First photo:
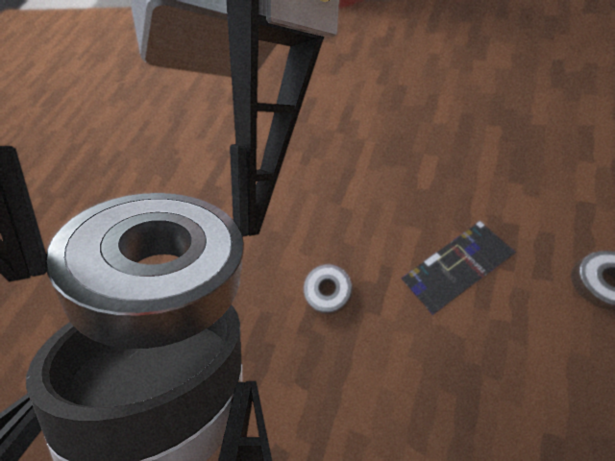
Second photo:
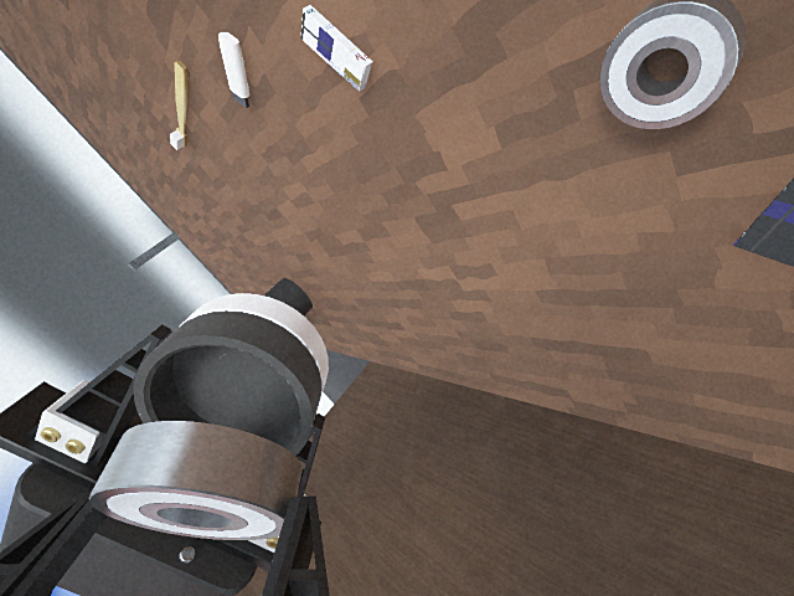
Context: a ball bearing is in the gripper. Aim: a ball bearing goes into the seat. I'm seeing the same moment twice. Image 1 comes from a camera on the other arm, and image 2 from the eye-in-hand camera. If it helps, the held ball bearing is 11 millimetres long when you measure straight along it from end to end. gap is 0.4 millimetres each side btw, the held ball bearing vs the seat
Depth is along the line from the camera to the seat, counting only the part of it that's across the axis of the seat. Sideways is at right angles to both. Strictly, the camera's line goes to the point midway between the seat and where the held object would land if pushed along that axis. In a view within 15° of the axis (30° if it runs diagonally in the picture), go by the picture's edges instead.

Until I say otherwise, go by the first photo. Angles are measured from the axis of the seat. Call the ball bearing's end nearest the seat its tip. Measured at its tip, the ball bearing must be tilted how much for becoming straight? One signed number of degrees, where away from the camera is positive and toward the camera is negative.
-21°

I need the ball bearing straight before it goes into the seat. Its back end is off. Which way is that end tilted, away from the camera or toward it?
Toward the camera.

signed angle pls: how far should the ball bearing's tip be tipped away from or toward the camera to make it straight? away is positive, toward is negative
-21°

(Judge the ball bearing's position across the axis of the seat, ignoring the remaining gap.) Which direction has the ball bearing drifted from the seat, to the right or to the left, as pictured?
It has drifted to the right.
